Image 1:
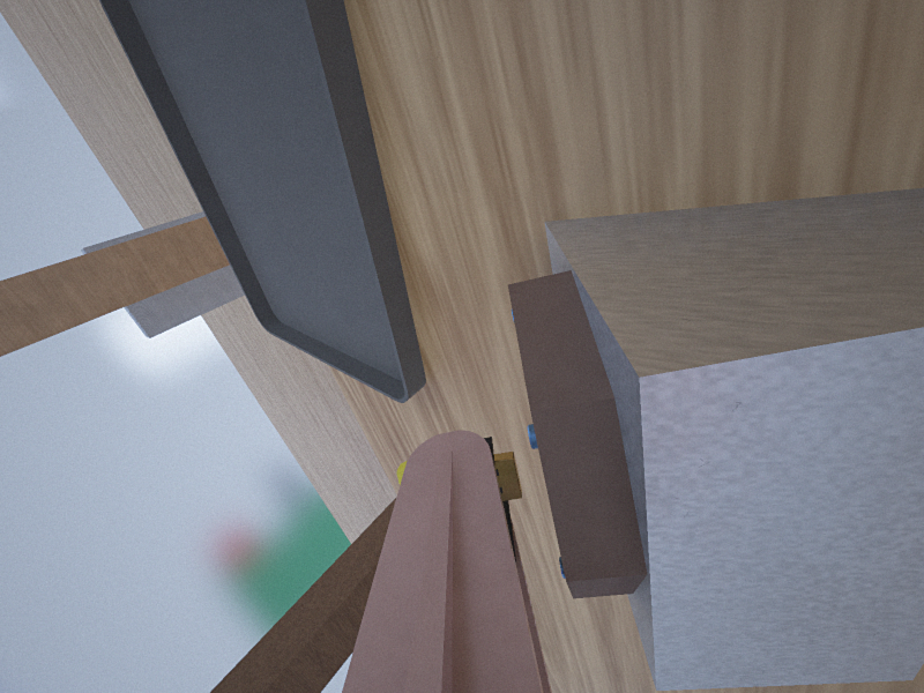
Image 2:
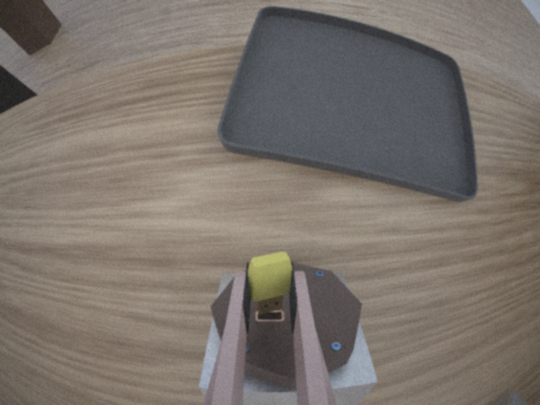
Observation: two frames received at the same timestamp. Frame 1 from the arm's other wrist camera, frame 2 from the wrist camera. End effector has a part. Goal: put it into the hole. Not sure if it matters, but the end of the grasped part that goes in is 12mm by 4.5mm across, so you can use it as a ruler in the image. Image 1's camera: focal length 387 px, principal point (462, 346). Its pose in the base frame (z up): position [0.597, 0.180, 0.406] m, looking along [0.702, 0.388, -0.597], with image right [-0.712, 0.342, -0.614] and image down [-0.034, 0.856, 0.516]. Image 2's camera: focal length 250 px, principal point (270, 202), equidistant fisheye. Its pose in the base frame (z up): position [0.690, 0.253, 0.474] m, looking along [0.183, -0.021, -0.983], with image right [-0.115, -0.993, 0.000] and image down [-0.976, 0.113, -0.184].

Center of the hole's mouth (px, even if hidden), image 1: (546, 464)
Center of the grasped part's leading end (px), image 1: (518, 474)
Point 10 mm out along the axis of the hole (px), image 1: (510, 470)
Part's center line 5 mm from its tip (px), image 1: (500, 477)
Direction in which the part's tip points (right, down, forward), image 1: [0.97, -0.20, -0.15]
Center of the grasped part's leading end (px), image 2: (269, 308)
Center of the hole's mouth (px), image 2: (269, 315)
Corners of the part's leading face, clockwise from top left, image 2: (256, 308), (279, 302), (282, 308), (259, 315)
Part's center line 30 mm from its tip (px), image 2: (270, 263)
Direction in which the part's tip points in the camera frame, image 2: [-0.01, 0.89, 0.45]
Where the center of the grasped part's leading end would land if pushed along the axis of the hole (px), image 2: (269, 318)
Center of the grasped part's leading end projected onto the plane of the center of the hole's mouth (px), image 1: (547, 470)
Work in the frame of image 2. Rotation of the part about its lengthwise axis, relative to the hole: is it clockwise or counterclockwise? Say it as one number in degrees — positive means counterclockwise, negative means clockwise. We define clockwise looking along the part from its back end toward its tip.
20
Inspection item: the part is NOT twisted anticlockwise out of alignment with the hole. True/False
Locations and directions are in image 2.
False
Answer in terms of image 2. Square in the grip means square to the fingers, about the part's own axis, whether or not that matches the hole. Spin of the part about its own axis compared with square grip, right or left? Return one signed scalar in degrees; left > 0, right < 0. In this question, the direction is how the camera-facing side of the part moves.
-20
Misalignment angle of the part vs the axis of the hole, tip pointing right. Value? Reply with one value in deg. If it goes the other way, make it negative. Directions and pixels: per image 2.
-1
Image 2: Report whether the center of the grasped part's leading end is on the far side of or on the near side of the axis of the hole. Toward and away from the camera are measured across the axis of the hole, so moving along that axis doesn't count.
Near side
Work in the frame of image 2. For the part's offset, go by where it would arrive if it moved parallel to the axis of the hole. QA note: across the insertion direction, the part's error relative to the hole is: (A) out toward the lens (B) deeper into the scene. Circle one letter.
A
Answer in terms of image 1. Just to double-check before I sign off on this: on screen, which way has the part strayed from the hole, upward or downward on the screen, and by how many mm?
Downward, 1.4 mm
